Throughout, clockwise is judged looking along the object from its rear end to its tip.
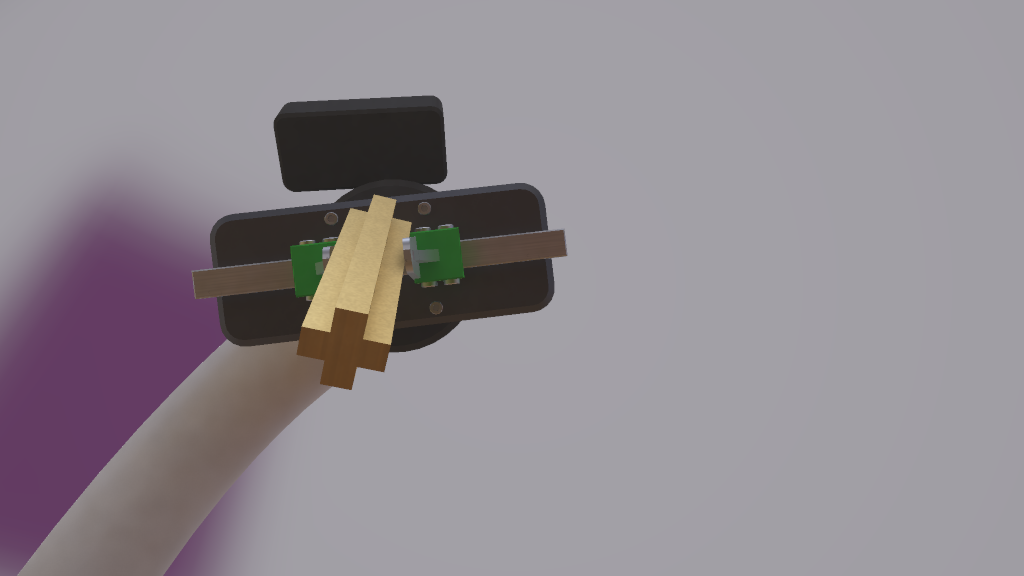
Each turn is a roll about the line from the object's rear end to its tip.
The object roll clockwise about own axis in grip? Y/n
no
